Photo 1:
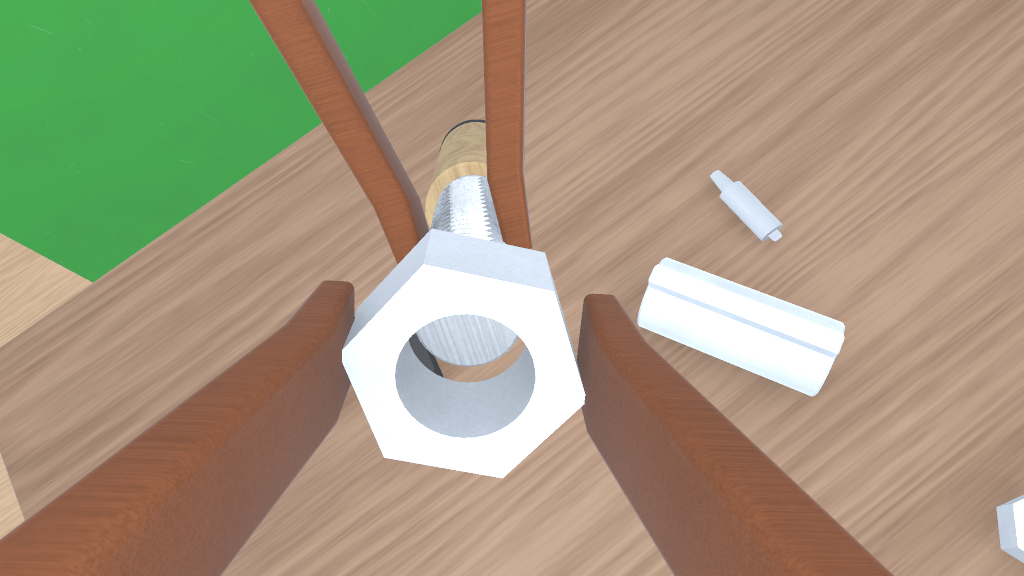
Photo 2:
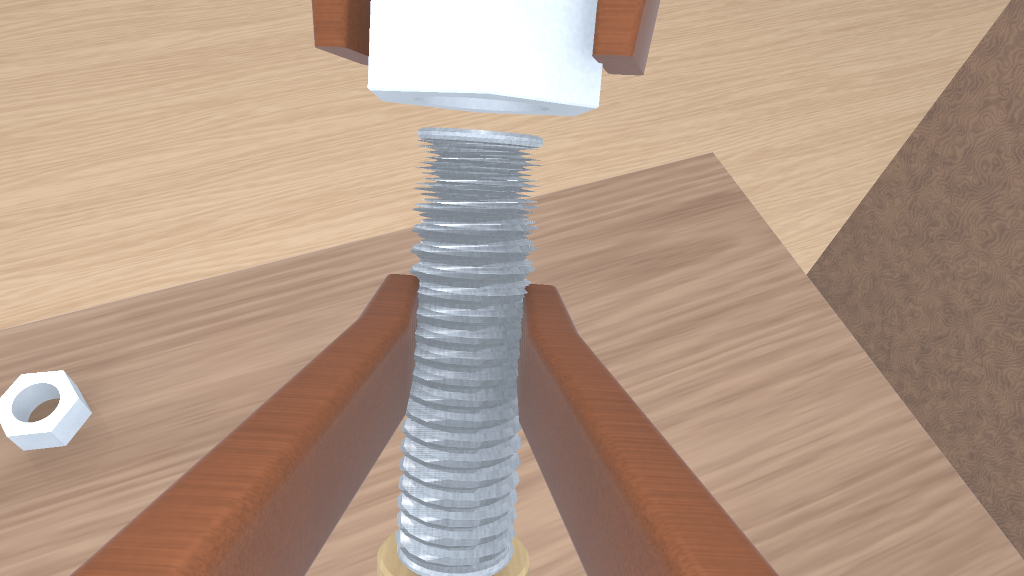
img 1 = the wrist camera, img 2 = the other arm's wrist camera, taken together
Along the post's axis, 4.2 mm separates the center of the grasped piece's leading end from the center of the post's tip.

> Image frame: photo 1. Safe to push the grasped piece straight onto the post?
Yes. It's lined up and straight, so slide it straight on.
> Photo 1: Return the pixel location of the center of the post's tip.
(468, 318)
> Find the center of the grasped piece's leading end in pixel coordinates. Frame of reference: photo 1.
(468, 328)
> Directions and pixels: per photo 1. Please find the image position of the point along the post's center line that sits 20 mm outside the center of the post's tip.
(465, 374)
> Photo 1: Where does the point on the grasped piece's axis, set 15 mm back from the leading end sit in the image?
(465, 371)
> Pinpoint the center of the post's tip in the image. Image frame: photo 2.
(480, 132)
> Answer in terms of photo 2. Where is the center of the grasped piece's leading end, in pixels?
(482, 104)
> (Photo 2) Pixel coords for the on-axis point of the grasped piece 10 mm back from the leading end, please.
(486, 35)
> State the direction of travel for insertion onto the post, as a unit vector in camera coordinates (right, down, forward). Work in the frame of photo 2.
[-0.07, 0.98, 0.17]
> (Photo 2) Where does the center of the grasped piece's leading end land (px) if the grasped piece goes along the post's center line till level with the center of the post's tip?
(480, 132)
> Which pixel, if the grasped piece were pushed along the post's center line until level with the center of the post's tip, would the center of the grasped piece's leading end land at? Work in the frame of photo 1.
(468, 318)
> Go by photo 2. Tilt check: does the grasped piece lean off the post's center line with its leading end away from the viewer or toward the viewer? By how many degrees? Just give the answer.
0 deg
